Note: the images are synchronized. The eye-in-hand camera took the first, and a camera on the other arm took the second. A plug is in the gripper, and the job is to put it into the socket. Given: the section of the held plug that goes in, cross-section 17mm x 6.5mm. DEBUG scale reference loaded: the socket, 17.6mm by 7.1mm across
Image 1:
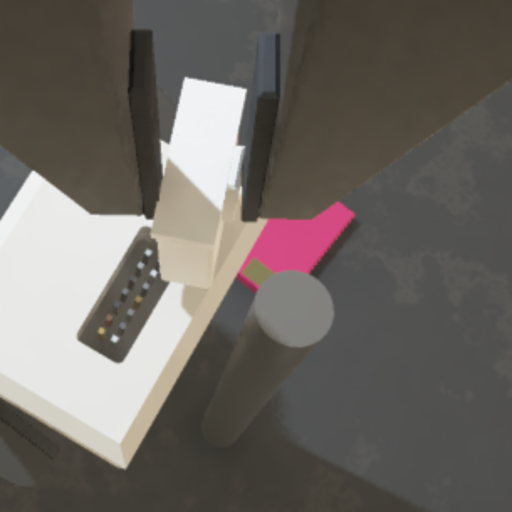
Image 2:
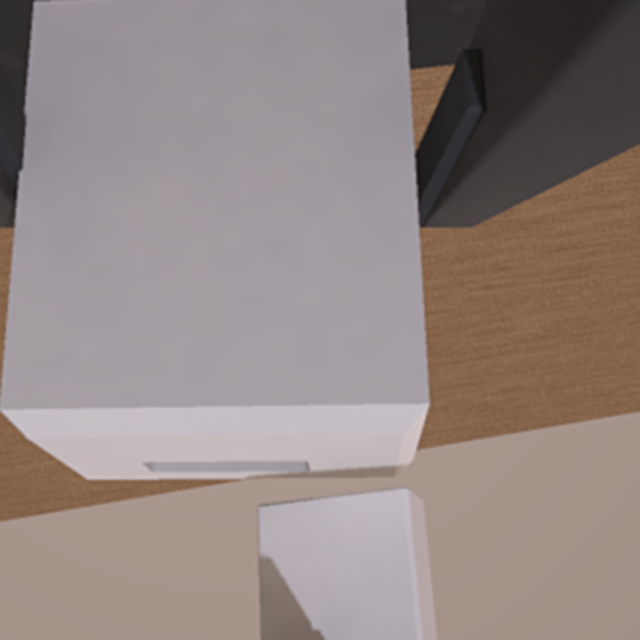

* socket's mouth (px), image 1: (132, 293)
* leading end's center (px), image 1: (198, 222)
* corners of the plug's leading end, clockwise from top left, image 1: (186, 156), (235, 166), (210, 290), (160, 280)
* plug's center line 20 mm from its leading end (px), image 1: (199, 172)
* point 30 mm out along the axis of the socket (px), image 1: (141, 254)
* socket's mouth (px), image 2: (227, 466)
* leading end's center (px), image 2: (339, 502)
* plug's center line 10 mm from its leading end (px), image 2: (345, 599)
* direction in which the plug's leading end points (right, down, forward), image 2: [-0.01, -0.87, 0.48]
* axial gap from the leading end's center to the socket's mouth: 3 mm
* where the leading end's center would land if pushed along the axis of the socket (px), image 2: (338, 470)
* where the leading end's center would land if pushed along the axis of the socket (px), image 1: (196, 227)
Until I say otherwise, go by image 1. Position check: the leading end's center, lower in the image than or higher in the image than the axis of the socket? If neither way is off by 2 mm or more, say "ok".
higher
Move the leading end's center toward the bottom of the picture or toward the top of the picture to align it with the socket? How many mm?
down, 9 mm
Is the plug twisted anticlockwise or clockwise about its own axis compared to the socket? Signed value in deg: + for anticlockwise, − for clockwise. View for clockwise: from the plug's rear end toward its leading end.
+18.3
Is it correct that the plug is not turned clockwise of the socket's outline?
Yes
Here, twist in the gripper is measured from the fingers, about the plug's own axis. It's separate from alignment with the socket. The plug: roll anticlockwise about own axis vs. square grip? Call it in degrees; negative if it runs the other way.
-10.1
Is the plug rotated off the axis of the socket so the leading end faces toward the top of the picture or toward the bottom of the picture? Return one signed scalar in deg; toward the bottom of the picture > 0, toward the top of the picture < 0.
+5.0
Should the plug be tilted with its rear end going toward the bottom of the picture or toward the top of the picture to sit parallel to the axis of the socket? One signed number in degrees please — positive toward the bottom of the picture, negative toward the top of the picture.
+5.0
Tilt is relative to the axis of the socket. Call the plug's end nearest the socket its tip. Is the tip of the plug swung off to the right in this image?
Yes.
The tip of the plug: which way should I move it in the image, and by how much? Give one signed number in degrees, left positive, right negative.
4.9°
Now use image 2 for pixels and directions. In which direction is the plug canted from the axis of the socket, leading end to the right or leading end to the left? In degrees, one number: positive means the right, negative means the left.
-1.6
